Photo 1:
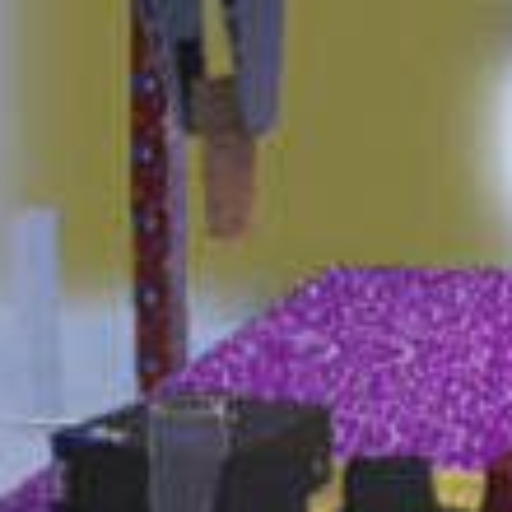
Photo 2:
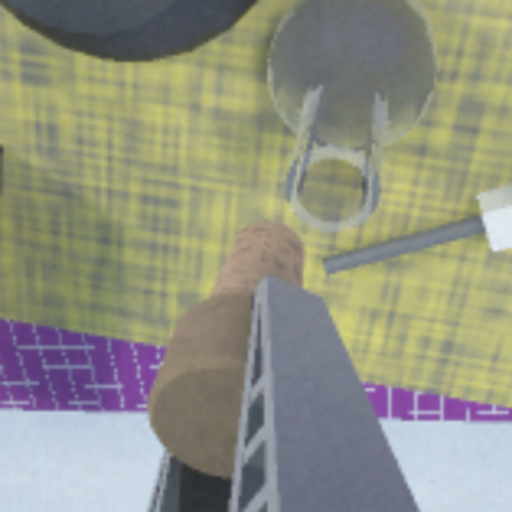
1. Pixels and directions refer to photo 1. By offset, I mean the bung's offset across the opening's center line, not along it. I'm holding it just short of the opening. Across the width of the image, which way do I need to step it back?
To the left.
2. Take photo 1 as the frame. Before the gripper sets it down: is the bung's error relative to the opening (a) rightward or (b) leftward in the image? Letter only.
a
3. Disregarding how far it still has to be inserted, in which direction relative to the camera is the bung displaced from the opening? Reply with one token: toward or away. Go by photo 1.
away
